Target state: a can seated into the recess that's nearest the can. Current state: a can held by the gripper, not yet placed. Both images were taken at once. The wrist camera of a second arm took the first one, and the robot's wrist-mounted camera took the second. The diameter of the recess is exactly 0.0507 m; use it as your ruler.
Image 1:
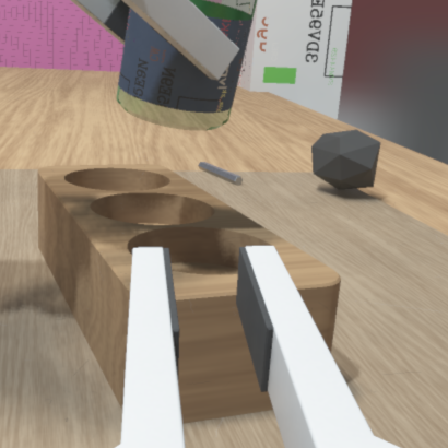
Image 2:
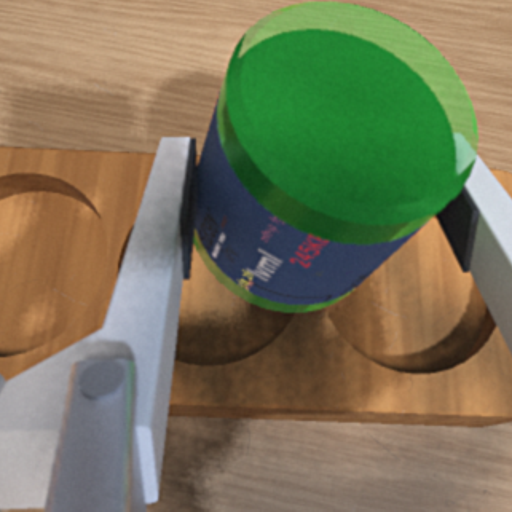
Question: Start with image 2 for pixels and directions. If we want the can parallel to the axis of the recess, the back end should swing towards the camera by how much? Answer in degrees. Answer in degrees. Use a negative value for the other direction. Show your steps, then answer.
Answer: Bottom at (283, 218)
30 mm back along its center line: (325, 150)
If it were straight, that would be at (292, 158)
The difference has a component of 10.0 px further from the camera
At about 5.13 px/mm, that's 10.0 / 5.13 = 1.9 mm
Its back end leans asin(1.9 / 30) = 4° that way, so its bottom points nearer to the camera
Final answer: 4

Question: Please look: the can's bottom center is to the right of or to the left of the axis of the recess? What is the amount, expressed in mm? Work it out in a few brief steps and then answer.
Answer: Bottom at (283, 218), recess at (212, 267)
Gap along the axis ≈ 40.5 mm
Pushed straight in, it lands at (275, 270)
Its miss has a component of 63.5 px to the right
Scale that way ≈ 3.7 px/mm
Offset = 63.5 / 3.7 = 17.2 mm
Final answer: Right, 17.2 mm
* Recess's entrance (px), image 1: (152, 207)
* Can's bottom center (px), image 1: (171, 112)
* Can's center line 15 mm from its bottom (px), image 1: (179, 71)
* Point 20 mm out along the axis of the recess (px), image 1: (154, 158)
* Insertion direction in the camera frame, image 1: [-0.05, 0.95, 0.30]
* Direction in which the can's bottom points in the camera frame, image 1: [-0.18, 0.88, 0.45]
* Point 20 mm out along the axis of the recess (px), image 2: (208, 244)
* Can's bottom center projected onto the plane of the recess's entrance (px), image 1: (166, 218)
